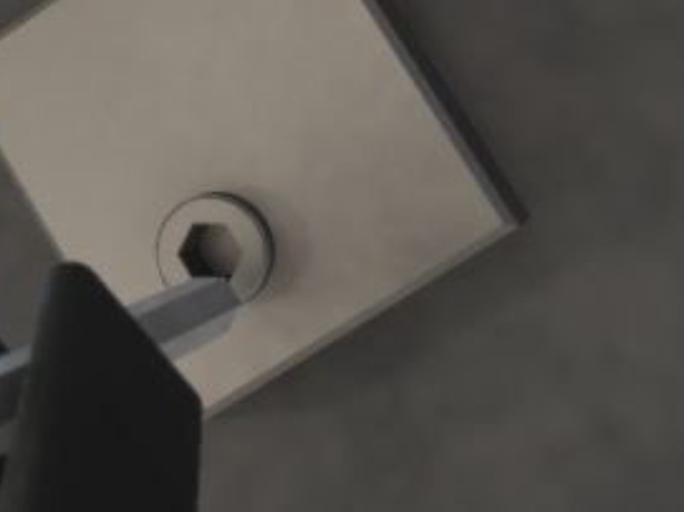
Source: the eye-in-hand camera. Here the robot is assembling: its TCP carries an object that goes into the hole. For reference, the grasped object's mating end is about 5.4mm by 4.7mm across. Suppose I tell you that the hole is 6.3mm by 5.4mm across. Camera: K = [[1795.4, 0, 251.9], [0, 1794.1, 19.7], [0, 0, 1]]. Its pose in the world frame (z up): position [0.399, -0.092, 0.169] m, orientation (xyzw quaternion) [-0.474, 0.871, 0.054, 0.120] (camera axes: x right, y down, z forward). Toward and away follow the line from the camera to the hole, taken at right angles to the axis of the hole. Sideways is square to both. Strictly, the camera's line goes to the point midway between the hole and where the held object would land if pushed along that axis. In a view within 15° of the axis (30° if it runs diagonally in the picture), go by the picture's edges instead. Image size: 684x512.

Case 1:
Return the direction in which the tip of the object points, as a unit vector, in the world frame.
[0.00, 0.00, -1.00]

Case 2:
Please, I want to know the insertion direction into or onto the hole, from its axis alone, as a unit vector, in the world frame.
[0.00, 0.00, -1.00]

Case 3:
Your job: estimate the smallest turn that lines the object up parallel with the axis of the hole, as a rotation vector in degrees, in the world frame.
[0, 0, 0]

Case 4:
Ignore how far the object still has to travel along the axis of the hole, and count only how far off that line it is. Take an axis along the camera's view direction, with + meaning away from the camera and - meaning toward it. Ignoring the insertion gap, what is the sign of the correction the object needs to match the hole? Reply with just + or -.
+

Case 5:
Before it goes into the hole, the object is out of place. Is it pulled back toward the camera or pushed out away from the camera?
Pulled back

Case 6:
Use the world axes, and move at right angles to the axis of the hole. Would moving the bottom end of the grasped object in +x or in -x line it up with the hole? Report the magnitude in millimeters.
4 mm +x

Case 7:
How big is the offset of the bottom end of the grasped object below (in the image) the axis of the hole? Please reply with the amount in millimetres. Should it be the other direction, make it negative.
+4

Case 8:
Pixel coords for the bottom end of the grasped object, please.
(212, 304)

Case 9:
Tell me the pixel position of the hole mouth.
(210, 253)

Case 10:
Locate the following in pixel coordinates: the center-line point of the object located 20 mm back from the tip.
(137, 340)

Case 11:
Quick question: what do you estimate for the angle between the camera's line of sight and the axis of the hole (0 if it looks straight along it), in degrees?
17.5

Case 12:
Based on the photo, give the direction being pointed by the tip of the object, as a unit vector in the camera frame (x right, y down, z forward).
[0.26, 0.02, 0.97]

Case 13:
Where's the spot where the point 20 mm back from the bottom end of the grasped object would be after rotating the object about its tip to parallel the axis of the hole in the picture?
(137, 340)

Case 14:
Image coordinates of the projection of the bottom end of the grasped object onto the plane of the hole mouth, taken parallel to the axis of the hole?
(235, 293)
